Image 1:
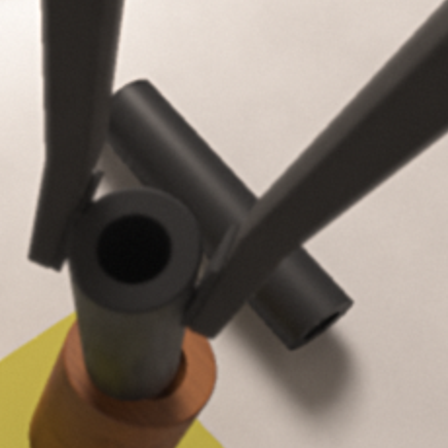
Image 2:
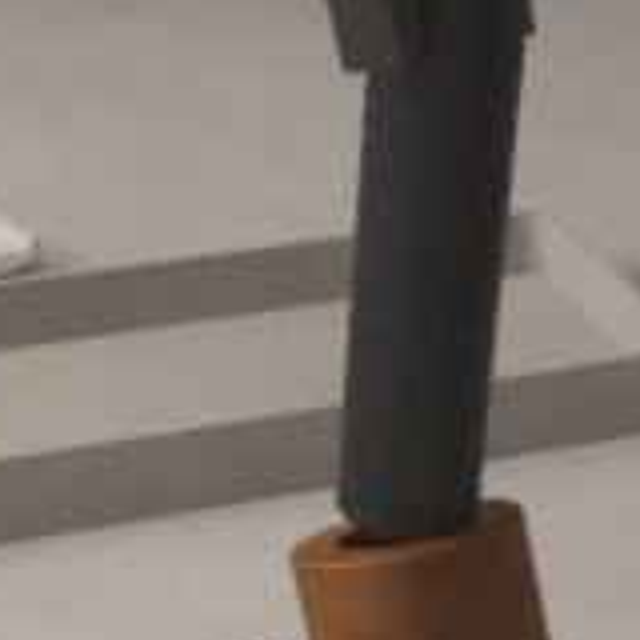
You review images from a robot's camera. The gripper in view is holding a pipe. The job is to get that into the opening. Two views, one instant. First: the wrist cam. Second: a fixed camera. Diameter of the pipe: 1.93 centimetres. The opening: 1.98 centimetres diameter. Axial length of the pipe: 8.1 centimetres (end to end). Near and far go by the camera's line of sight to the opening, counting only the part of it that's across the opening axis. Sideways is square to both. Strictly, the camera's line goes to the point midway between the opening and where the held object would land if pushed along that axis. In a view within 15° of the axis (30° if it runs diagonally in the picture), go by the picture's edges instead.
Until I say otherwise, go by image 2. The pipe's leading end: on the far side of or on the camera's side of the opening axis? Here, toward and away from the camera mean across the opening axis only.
camera's side
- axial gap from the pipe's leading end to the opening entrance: 3.9 mm
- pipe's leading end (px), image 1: (130, 356)
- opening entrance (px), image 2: (406, 529)
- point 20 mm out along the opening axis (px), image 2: (375, 387)
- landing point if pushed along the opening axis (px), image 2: (413, 533)

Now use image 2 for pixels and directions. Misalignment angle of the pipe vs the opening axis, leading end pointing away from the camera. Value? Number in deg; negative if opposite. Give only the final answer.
18
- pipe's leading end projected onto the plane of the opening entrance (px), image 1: (125, 365)

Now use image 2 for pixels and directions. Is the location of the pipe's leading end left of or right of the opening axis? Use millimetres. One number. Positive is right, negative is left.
0.9

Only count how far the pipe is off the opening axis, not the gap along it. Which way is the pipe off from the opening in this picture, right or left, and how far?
Right, 0.9 mm
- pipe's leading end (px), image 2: (407, 505)

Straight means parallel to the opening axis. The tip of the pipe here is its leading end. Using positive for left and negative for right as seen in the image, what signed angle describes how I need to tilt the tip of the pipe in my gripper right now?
-15°
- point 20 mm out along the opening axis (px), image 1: (167, 311)
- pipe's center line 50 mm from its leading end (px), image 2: (437, 158)
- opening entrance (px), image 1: (140, 360)
